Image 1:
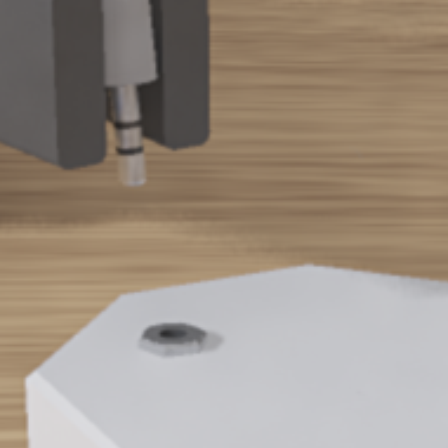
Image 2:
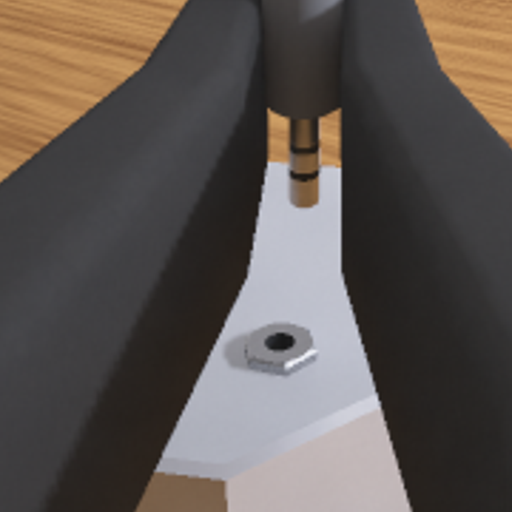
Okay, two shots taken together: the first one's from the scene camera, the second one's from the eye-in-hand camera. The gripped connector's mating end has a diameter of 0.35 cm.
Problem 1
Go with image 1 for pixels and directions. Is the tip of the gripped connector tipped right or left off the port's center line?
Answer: Right

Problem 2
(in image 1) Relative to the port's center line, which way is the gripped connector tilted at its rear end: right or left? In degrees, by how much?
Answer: 4° left

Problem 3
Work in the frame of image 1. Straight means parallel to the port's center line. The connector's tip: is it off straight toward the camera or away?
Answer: Toward, by 5°.

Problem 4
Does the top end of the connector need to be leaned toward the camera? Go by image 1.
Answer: Yes

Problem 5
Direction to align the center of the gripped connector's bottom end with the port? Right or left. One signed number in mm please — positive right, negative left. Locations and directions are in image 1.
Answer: +4.7

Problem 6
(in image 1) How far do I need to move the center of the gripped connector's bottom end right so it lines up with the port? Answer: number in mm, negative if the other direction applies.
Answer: +4.7
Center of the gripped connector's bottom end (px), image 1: (133, 183)
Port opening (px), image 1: (172, 333)
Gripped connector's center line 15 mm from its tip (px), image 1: (121, 71)
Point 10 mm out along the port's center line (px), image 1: (171, 265)
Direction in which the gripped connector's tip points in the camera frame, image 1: [0.02, 0.95, 0.32]
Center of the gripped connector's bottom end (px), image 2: (304, 202)
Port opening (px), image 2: (279, 342)
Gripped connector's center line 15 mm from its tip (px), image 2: (303, 91)
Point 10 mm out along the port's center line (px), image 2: (278, 272)
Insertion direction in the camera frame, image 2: [0.00, 0.95, 0.32]
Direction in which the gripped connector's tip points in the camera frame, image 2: [-0.01, 0.90, 0.43]
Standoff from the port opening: 21.4 mm
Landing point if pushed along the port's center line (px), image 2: (306, 358)
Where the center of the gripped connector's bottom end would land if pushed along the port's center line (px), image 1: (137, 332)

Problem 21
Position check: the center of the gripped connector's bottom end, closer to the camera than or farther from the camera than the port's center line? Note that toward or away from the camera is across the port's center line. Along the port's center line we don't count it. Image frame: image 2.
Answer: Closer

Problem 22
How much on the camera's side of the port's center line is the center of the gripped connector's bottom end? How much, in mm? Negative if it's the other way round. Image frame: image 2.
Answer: +3.5

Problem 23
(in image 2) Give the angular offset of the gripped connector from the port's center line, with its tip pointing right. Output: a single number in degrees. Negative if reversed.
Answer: 0
